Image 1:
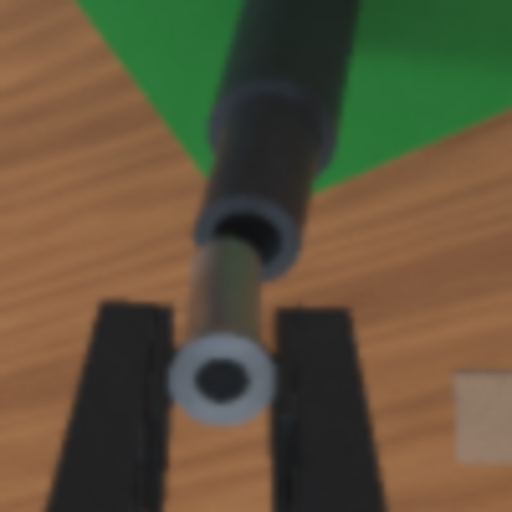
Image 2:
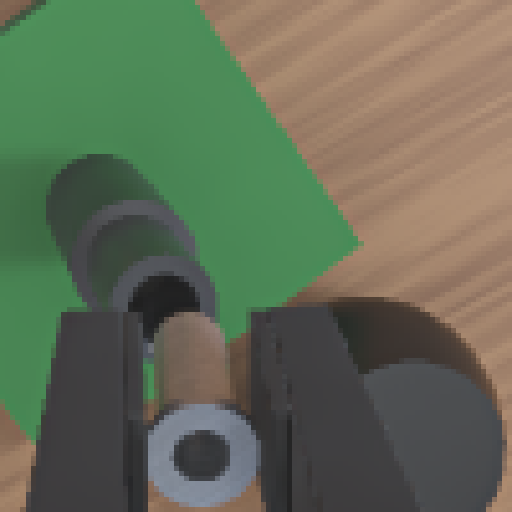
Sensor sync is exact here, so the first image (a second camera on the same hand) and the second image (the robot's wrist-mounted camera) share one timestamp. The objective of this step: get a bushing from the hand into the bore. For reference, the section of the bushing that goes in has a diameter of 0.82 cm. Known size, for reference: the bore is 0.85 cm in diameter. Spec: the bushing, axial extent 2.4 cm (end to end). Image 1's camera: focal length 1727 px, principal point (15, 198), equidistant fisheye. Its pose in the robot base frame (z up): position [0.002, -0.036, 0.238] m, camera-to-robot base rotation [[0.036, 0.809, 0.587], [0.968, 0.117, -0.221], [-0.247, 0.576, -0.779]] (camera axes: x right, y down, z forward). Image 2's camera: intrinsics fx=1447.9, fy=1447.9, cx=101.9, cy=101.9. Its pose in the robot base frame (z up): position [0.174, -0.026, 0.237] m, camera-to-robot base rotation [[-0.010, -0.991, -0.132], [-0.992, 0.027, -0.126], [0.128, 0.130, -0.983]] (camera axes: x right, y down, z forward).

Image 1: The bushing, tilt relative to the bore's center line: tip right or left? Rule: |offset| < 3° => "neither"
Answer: left
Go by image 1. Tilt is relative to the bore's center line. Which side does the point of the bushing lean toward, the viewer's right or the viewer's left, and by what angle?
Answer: The viewer's left, 6°
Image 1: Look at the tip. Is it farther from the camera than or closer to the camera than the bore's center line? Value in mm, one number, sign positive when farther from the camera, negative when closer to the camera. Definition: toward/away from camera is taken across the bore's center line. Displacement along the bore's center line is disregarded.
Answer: -1.8
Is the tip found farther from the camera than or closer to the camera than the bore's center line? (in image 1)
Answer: closer
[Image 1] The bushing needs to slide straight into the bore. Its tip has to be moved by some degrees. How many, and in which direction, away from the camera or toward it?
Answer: 10 degrees, toward the camera.
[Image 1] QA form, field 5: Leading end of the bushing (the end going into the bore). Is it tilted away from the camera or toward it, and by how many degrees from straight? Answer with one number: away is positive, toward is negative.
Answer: 10°
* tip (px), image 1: (225, 269)
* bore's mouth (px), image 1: (247, 240)
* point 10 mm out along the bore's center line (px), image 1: (234, 292)
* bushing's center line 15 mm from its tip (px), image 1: (223, 337)
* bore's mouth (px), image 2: (164, 309)
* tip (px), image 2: (188, 346)
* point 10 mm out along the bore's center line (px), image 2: (179, 333)
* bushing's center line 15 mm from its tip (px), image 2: (196, 412)
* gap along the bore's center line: 8.5 mm
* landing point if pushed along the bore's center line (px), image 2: (175, 325)
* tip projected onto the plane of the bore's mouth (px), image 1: (236, 226)
